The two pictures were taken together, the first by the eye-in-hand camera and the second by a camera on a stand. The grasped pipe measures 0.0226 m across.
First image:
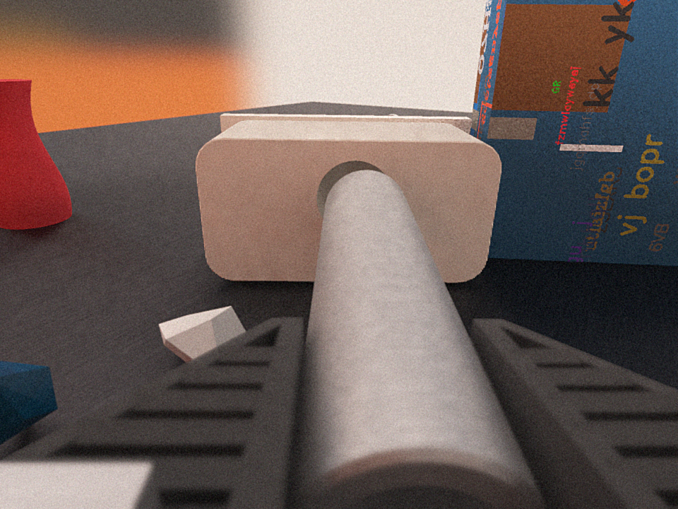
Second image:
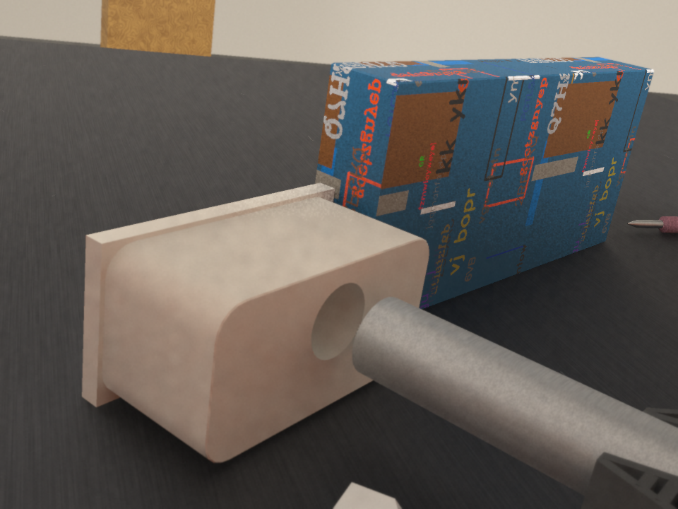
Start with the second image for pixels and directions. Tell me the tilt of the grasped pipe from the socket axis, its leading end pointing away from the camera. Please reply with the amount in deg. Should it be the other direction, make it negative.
1

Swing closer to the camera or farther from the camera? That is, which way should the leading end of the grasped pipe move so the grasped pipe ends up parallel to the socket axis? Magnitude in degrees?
Closer, 1 degree

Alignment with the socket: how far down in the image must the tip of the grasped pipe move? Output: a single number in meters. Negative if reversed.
0.0015

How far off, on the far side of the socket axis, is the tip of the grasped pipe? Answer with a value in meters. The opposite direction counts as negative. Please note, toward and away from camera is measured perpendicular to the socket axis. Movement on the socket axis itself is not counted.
0.0019
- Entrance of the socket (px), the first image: [354, 198]
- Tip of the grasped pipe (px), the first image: [365, 210]
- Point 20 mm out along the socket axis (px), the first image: [358, 220]
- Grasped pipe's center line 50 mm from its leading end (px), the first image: [377, 296]
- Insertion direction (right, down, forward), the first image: [-0.01, -0.40, 0.92]
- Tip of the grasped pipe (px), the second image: [378, 335]
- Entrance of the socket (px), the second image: [338, 321]
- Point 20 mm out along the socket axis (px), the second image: [396, 350]
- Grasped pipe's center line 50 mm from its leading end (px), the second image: [543, 418]
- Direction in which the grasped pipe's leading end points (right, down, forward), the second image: [-0.75, -0.34, 0.56]
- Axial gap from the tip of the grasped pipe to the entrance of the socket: 0.0122 m
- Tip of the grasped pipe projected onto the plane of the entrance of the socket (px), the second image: [344, 318]
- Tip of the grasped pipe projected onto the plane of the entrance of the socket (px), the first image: [363, 198]

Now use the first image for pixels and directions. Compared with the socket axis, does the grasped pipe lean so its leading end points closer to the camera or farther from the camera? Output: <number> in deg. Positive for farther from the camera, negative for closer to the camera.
1
